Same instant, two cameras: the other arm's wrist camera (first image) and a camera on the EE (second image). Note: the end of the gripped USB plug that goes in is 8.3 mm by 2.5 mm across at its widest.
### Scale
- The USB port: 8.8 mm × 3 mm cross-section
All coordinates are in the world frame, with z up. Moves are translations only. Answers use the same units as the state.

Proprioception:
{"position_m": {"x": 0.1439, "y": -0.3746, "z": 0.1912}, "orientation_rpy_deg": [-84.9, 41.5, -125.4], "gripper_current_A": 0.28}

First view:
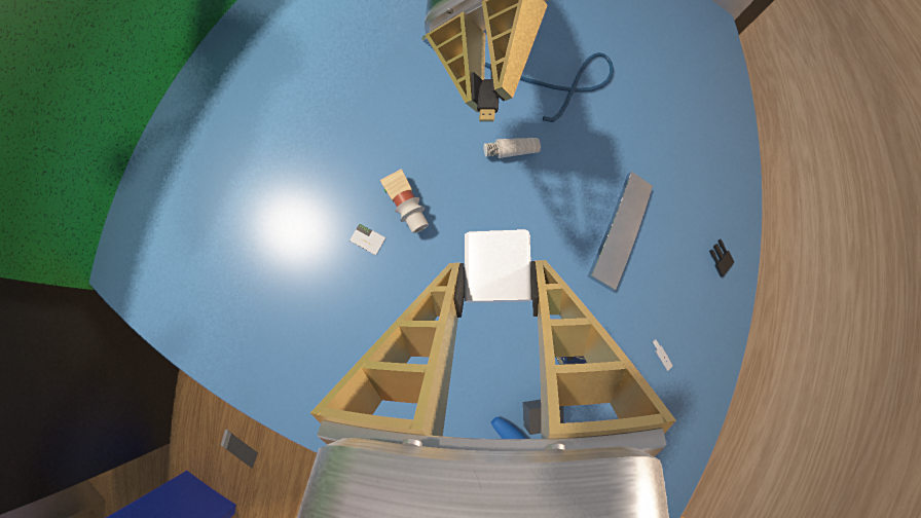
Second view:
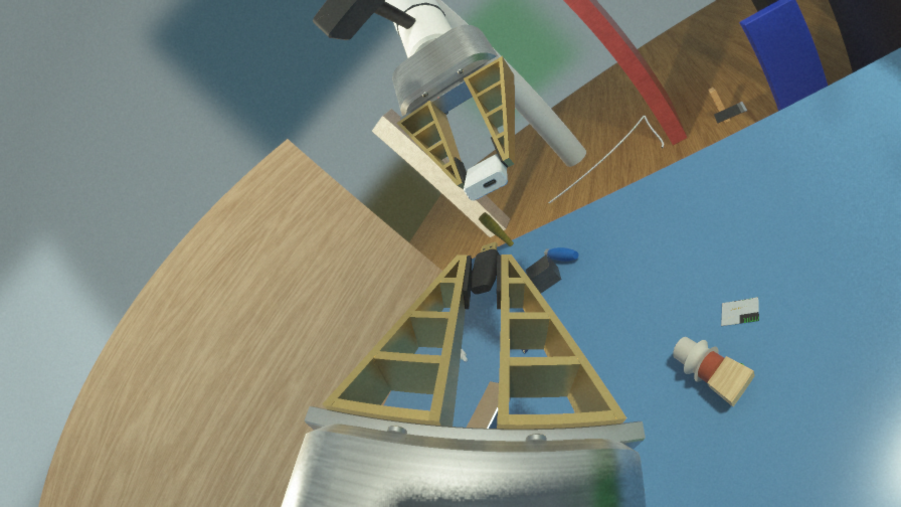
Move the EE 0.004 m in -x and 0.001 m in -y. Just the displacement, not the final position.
{"x": -0.0040, "y": -0.0010, "z": 0.0000}

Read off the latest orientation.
[-84.9, 41.5, -125.4]
